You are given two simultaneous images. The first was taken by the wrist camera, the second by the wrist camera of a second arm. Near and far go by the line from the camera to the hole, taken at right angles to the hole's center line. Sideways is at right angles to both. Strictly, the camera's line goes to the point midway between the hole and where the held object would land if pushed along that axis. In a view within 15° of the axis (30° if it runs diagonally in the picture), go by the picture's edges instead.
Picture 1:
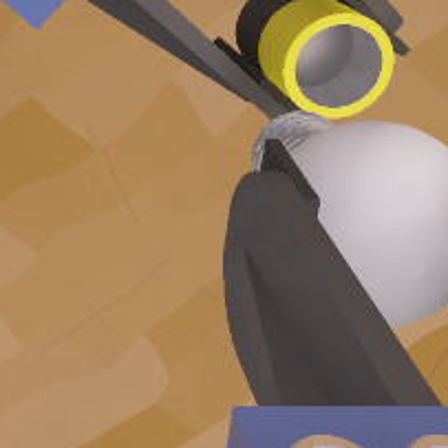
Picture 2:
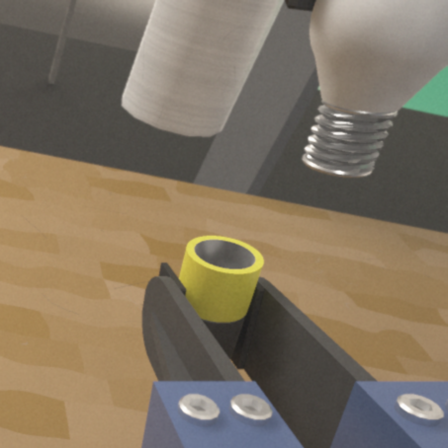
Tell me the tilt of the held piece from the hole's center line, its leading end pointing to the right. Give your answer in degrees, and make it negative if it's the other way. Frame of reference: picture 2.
0
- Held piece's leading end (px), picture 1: (294, 152)
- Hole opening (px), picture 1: (338, 66)
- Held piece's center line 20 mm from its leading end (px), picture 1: (349, 205)
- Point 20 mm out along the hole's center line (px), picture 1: (391, 103)
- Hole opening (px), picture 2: (224, 253)
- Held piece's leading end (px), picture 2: (335, 165)
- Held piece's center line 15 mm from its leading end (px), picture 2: (366, 84)
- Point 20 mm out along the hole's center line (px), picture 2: (248, 169)
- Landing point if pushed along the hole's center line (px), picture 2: (296, 268)
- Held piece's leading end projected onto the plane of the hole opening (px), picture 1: (245, 103)
